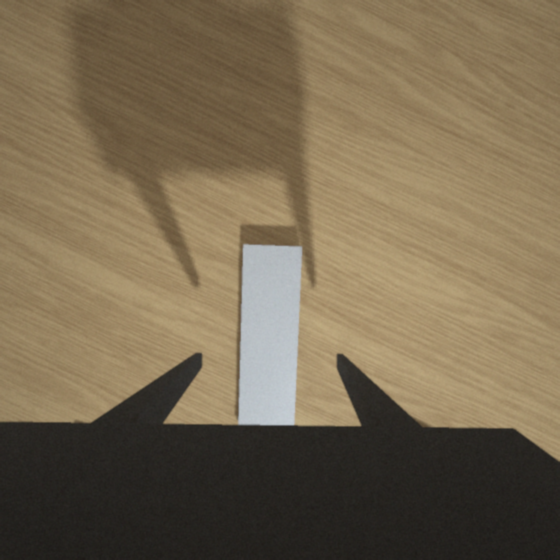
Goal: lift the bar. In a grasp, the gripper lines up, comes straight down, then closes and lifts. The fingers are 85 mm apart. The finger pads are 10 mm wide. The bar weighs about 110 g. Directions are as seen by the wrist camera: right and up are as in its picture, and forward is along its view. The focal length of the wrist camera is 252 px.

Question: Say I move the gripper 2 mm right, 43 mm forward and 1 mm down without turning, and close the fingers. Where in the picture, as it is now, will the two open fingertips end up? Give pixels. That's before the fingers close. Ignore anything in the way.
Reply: [221, 344] and [326, 345]

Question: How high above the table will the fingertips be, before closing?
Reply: 7 mm

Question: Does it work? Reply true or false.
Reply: true

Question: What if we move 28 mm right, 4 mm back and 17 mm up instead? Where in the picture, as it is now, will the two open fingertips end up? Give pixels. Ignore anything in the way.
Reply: [244, 333] and [382, 334]

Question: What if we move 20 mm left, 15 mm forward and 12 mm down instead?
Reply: [179, 370] and [301, 371]

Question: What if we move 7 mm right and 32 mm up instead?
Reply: [212, 309] and [346, 310]

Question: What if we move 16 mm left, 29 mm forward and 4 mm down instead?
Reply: [192, 351] and [305, 352]

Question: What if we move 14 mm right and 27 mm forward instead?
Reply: [231, 347] and [346, 348]

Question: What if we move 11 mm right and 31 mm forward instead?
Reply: [229, 346] and [341, 347]

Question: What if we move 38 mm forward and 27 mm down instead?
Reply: [217, 378] and [325, 379]
